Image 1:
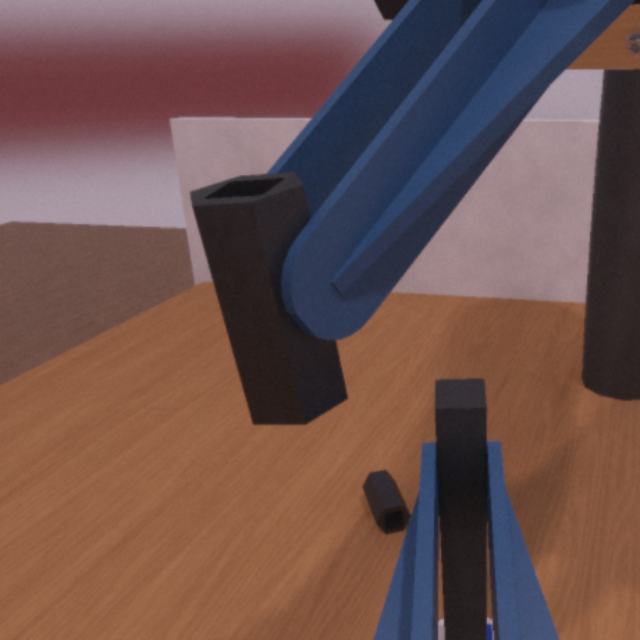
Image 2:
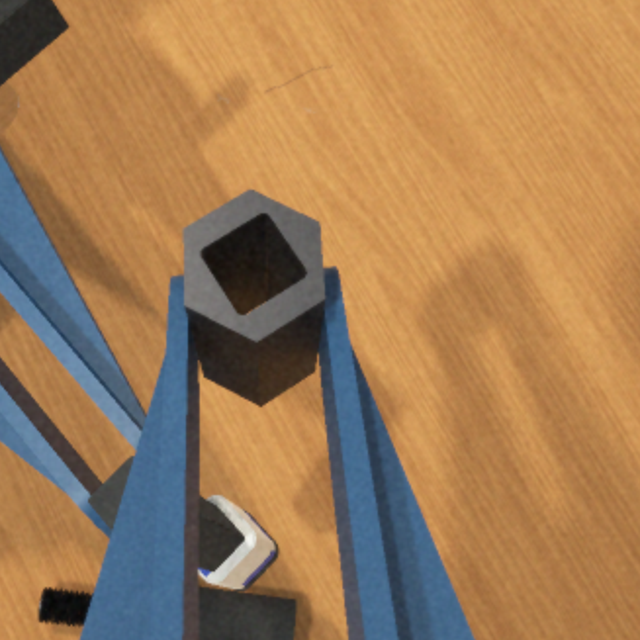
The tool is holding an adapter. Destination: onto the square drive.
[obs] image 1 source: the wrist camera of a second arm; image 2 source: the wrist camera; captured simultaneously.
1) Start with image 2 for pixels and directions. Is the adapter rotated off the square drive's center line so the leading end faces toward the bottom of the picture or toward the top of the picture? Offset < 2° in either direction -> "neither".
neither

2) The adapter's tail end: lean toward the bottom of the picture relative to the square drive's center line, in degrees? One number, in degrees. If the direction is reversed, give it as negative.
-0.3

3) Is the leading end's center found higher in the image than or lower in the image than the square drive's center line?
Higher

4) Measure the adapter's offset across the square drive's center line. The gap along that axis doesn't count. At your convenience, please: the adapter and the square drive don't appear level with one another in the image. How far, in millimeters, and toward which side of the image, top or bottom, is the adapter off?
Toward the top, 22.6 mm

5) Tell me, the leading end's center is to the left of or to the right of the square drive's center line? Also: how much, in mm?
Right, 19.2 mm

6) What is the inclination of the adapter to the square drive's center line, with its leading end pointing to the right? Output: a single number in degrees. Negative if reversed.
-7.3

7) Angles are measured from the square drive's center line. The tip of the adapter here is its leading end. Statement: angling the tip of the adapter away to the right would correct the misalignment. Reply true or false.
true

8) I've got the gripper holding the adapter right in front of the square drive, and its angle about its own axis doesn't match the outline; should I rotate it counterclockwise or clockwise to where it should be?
Rotate it 11.3° counterclockwise.

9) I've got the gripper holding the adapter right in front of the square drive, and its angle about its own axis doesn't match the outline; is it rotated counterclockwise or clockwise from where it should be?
It's rotated 11.3° clockwise from where it should be.
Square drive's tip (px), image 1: [460, 393]
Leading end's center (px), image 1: [297, 400]
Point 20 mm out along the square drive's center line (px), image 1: [458, 298]
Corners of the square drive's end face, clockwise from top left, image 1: [434, 379], [484, 378], [486, 407], [434, 408]
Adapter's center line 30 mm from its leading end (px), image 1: [259, 243]
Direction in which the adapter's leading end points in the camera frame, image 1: [0.11, 0.89, 0.45]
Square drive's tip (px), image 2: [130, 500]
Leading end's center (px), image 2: [258, 343]
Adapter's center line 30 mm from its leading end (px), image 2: [254, 285]
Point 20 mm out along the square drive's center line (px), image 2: [92, 483]
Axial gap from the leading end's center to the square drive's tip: 1.4 mm
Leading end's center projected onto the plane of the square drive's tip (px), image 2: [259, 345]
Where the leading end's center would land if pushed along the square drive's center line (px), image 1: [298, 406]
